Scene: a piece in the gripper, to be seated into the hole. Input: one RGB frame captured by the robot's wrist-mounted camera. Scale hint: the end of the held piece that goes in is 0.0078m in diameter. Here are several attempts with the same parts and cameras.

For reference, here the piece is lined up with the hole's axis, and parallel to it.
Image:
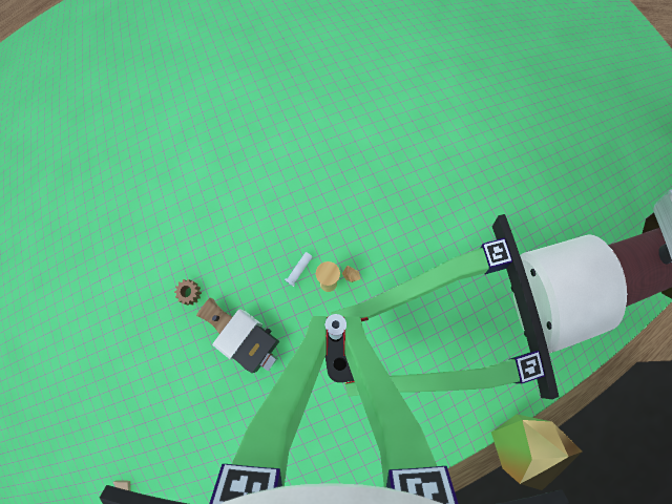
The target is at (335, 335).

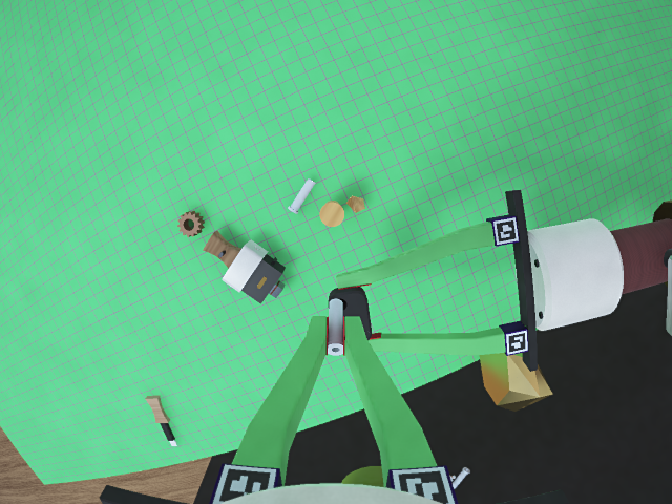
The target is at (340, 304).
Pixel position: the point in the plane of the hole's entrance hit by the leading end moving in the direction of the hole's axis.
(335, 292)

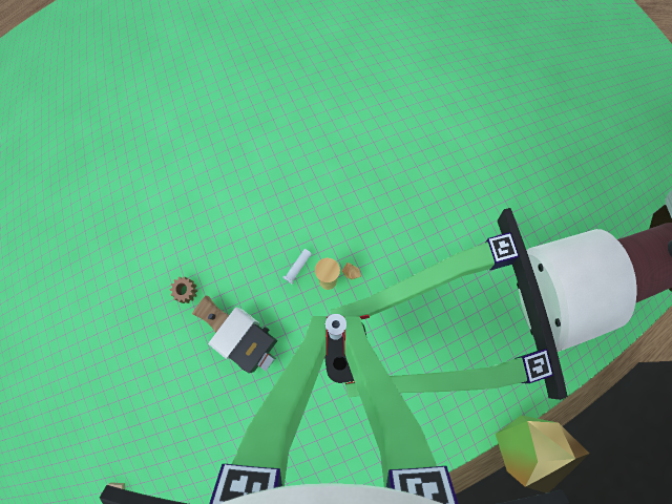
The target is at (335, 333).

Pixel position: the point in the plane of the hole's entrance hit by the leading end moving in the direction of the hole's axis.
(335, 333)

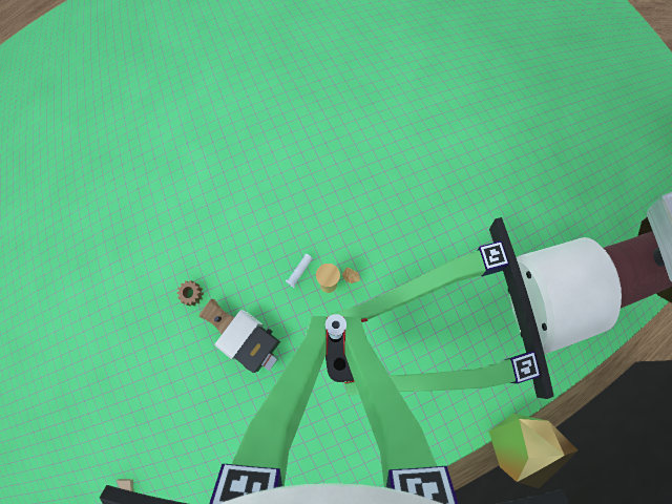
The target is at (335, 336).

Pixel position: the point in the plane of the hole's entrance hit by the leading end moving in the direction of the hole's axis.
(335, 336)

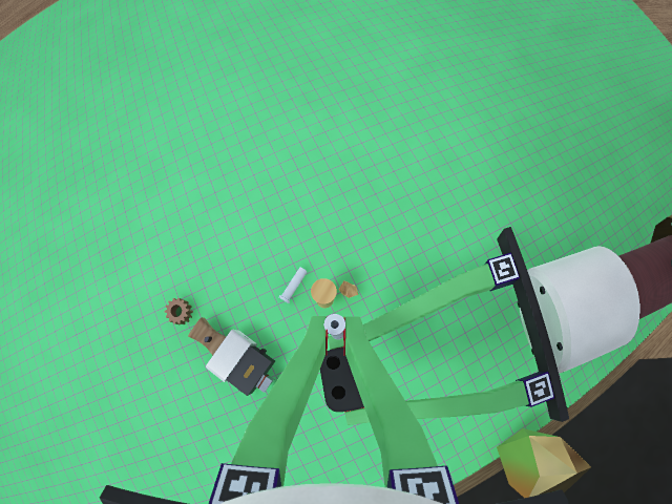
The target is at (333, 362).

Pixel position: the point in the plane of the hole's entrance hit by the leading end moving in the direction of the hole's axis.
(337, 333)

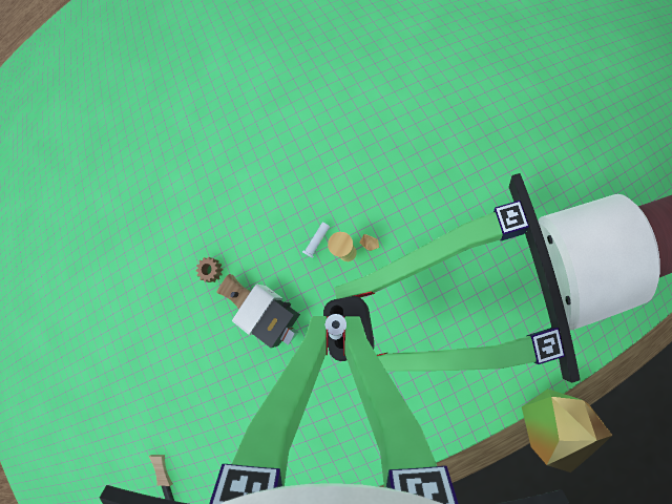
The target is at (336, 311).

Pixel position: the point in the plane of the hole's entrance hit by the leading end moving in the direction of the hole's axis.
(336, 332)
